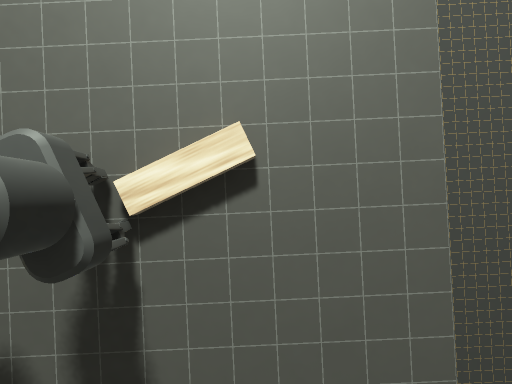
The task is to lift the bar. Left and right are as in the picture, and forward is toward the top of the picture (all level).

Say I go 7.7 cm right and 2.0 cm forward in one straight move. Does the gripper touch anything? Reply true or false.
true
